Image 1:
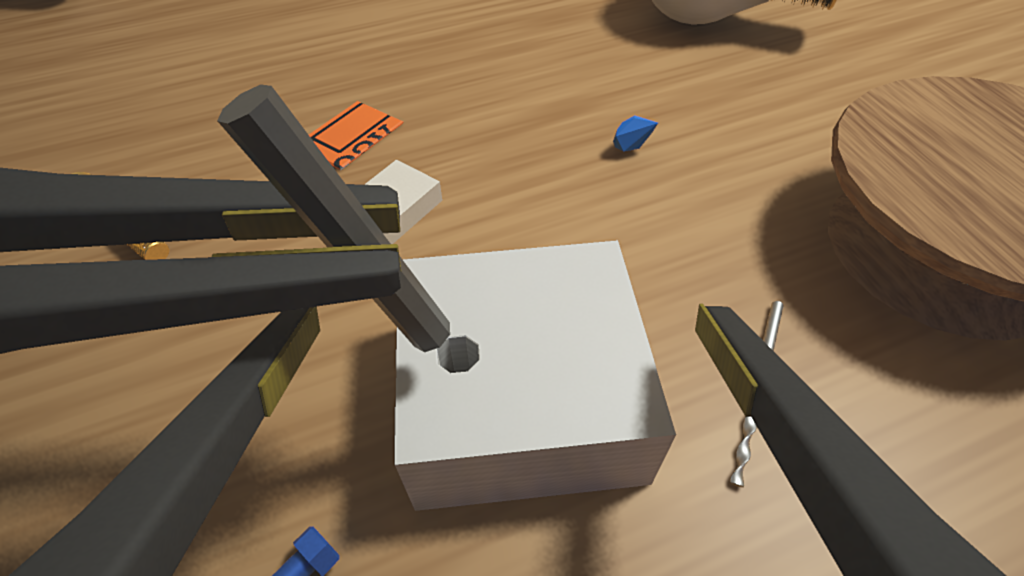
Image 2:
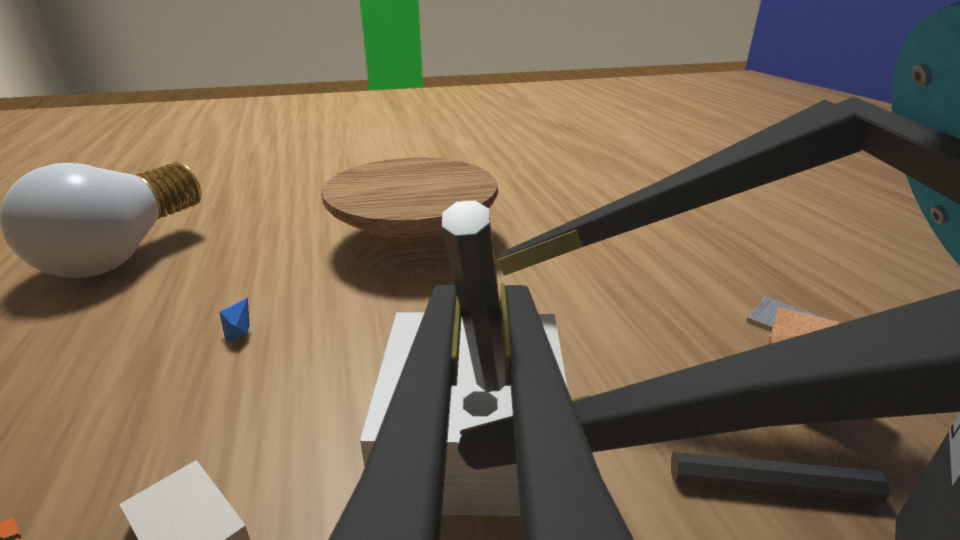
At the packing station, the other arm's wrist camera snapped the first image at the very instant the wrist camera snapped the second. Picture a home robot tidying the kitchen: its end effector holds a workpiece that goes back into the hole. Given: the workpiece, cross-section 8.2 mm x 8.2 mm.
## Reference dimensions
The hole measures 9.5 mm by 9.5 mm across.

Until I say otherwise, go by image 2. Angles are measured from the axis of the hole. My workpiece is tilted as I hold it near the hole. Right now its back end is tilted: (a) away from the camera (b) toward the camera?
b
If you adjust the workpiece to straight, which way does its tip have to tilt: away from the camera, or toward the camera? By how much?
Toward the camera, 20.1 degrees
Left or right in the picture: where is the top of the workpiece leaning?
Left
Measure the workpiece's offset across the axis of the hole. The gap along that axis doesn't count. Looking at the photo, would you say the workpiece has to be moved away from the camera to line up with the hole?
Yes
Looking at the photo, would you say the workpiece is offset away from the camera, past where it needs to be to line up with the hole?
No
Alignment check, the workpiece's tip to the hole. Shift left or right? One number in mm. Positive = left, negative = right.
3.1
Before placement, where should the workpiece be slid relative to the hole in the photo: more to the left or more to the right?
It should be slid more to the left.
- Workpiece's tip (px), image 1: (432, 334)
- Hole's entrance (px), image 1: (457, 353)
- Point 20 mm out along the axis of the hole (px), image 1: (449, 300)
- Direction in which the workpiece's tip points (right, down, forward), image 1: [0.37, 0.62, 0.70]
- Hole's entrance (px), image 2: (480, 403)
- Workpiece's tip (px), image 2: (492, 376)
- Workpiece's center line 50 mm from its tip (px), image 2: (470, 244)
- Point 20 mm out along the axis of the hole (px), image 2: (480, 345)
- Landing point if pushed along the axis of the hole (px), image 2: (491, 415)
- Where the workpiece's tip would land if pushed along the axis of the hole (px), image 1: (439, 367)
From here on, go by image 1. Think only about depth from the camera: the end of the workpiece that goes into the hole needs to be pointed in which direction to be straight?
Away from the camera
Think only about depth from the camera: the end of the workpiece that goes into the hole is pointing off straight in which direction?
Toward the camera
